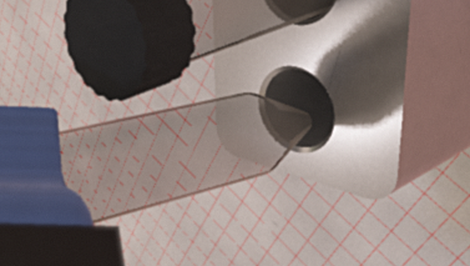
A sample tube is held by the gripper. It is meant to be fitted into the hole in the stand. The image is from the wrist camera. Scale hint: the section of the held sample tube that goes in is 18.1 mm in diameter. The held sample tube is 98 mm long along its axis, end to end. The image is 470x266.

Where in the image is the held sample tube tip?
x=303, y=121
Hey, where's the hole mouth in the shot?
x=295, y=110
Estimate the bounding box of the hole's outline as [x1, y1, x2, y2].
[262, 70, 330, 148]
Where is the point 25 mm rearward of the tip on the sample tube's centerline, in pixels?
x=221, y=141
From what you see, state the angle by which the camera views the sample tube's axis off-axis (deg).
41
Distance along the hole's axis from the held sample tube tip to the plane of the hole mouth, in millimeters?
2.2 mm
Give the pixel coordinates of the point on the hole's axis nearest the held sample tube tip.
x=288, y=112
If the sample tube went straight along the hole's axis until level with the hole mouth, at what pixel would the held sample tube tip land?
x=309, y=118
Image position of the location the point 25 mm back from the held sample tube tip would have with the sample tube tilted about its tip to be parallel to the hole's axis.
x=227, y=157
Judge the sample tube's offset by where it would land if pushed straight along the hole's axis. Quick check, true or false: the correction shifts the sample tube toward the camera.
False
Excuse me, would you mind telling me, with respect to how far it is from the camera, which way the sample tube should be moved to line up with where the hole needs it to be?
Farther from the camera
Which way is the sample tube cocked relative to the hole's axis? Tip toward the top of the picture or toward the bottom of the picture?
down
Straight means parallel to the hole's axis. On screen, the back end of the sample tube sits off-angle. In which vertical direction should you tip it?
Down
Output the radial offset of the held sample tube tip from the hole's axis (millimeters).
4.1
